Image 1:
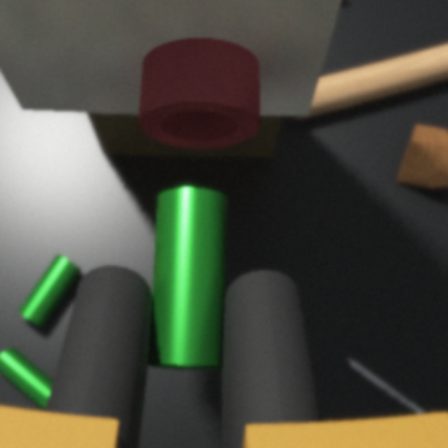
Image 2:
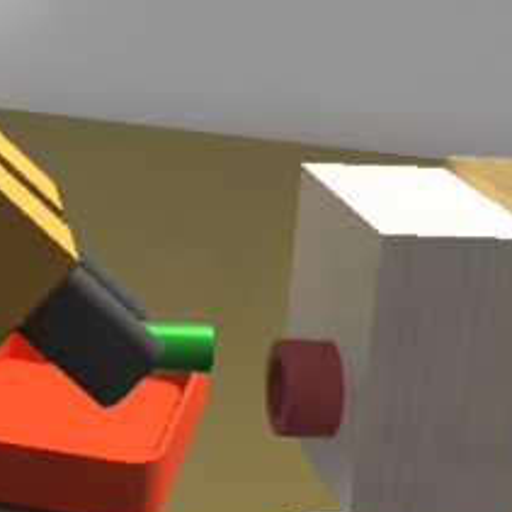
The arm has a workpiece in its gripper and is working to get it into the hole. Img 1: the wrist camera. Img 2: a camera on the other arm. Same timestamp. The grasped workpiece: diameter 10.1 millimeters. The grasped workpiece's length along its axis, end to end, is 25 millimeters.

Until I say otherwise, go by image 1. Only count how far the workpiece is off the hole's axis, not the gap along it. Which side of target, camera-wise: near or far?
Near.
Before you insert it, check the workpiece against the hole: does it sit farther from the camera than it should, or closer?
Closer
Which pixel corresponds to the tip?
(192, 198)
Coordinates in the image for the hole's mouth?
(199, 126)
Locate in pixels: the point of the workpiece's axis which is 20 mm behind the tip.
(186, 334)
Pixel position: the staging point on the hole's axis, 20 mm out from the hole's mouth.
(195, 243)
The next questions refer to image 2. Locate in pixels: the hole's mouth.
(277, 387)
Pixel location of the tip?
(208, 348)
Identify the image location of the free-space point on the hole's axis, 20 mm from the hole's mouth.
(182, 385)
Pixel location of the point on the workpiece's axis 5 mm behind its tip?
(185, 347)
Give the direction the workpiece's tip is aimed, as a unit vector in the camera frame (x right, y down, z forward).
[1.00, 0.03, 0.06]
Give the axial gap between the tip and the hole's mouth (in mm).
15.1 mm
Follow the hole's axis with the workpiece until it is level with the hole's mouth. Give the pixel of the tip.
(280, 350)
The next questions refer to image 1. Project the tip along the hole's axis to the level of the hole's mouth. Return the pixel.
(195, 106)
